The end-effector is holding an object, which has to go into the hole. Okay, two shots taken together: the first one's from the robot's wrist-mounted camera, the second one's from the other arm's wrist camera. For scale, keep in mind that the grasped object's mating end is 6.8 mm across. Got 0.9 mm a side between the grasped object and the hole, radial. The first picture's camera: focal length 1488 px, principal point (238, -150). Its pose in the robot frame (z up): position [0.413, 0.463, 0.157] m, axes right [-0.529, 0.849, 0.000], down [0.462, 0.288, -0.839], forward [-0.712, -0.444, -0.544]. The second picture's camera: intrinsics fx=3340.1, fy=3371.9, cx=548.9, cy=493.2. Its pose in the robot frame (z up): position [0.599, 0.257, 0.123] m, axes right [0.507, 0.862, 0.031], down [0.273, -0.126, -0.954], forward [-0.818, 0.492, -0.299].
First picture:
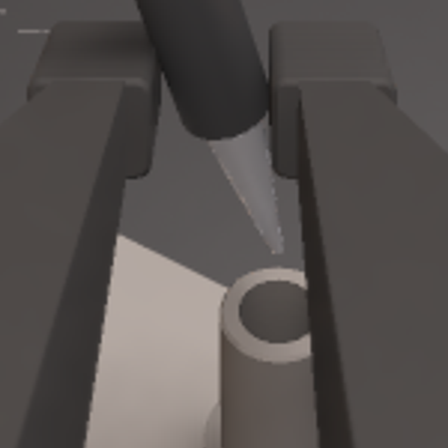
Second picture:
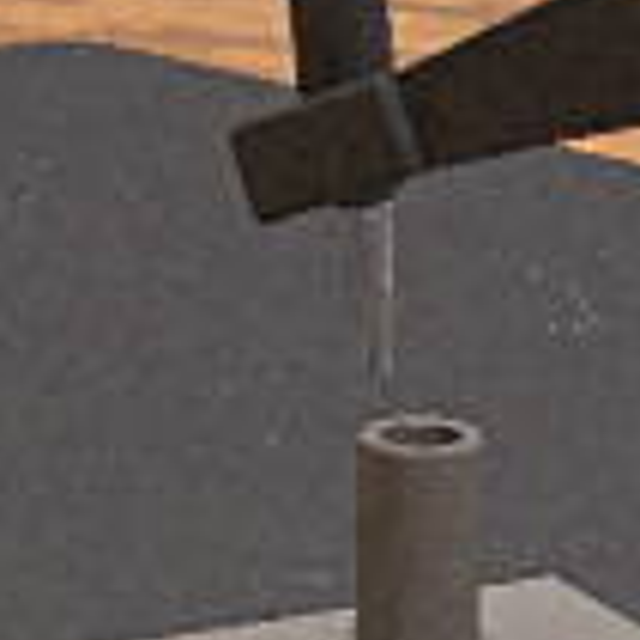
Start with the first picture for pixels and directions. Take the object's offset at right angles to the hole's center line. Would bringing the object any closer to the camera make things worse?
No

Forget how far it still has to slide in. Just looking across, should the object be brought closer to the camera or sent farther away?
closer

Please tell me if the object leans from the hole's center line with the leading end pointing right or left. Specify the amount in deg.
right, 14.4 degrees
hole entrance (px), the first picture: (278, 311)
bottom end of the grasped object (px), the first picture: (277, 249)
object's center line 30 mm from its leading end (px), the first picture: (205, 46)
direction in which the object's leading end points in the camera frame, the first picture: [0.25, 0.80, 0.54]
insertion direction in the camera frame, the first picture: [0.00, 0.84, 0.54]
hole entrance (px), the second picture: (421, 434)
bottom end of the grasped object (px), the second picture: (380, 384)
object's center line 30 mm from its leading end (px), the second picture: (349, 105)
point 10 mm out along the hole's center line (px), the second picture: (423, 336)
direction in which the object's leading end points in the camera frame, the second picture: [0.07, 0.86, 0.51]
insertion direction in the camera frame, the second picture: [-0.03, 0.95, 0.30]
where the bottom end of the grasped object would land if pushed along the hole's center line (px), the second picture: (380, 427)
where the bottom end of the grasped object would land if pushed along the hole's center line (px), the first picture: (276, 276)

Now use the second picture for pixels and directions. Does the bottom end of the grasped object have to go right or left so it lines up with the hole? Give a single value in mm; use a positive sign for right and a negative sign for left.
4.1

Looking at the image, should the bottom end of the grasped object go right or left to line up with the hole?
right
